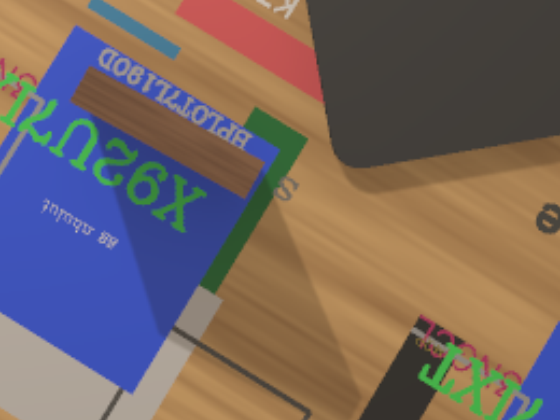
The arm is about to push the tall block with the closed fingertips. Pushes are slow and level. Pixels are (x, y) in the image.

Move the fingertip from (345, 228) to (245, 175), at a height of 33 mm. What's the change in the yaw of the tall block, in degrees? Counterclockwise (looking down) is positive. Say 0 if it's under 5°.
0
